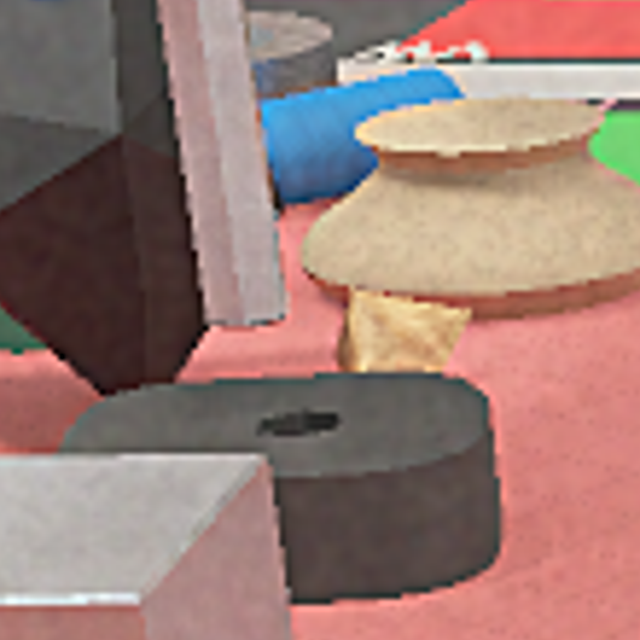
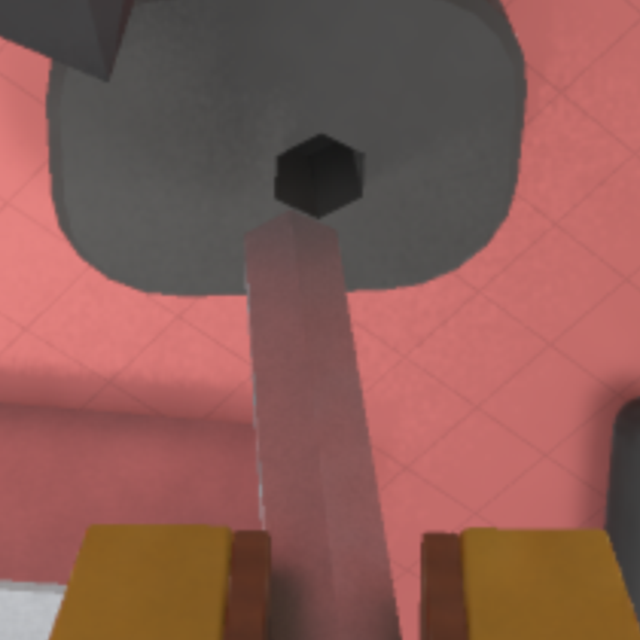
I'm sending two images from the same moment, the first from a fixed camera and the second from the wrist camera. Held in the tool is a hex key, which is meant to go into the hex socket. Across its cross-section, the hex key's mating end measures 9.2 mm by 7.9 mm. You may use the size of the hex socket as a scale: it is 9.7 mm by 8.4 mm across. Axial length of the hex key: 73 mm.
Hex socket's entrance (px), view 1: [299, 423]
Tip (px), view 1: [249, 319]
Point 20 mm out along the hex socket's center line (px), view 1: [273, 239]
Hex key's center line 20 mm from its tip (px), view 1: [221, 130]
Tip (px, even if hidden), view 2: [290, 249]
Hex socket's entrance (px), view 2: [319, 176]
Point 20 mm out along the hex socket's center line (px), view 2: [341, 312]
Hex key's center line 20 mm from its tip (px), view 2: [307, 407]
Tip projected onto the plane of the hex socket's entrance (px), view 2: [280, 175]
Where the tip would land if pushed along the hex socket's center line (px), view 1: [264, 425]
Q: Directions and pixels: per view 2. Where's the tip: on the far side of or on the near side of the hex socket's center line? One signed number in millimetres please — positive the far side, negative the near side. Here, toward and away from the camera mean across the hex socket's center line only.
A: -1
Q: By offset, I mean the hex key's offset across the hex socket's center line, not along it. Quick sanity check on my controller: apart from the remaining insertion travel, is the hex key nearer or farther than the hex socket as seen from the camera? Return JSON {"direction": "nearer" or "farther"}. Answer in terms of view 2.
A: {"direction": "nearer"}
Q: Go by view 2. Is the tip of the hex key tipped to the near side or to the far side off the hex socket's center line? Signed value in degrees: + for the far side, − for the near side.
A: +1
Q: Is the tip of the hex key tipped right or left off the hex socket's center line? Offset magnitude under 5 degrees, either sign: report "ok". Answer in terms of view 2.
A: ok
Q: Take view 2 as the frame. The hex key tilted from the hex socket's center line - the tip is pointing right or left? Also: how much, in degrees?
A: 0 degrees
